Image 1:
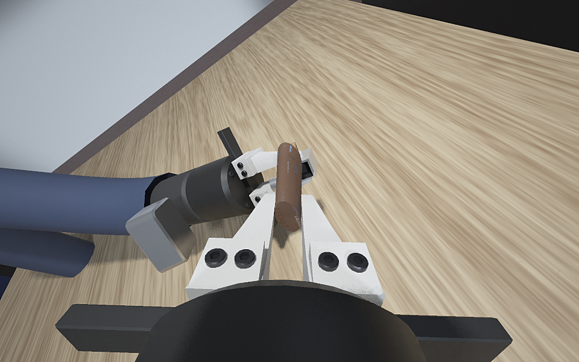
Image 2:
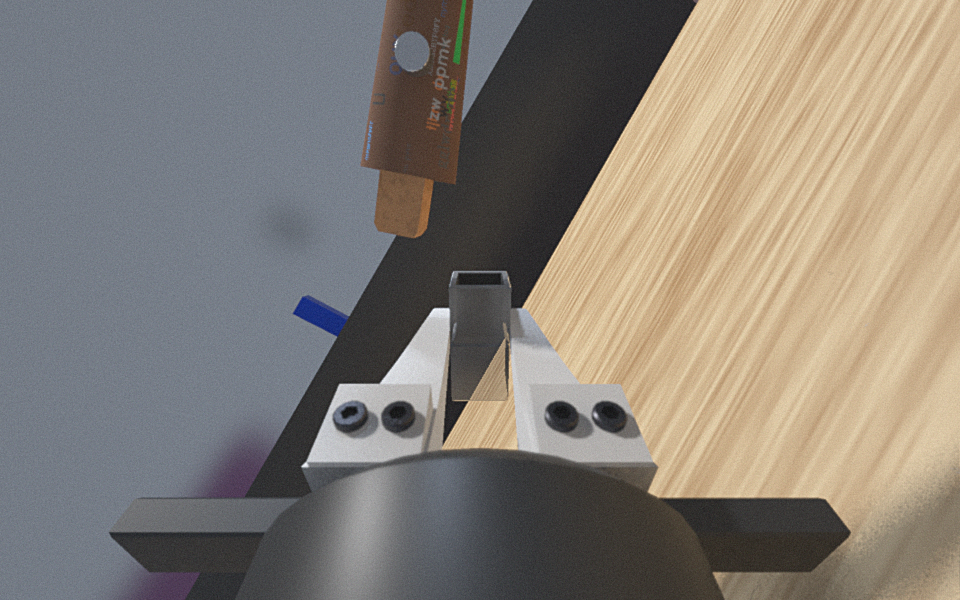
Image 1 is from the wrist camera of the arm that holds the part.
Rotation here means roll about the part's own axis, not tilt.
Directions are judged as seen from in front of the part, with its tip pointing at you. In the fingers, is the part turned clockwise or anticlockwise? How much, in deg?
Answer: 22.1 degrees clockwise
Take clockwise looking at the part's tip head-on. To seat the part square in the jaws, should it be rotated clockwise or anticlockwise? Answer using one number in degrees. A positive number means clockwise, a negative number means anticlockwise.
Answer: -22.1
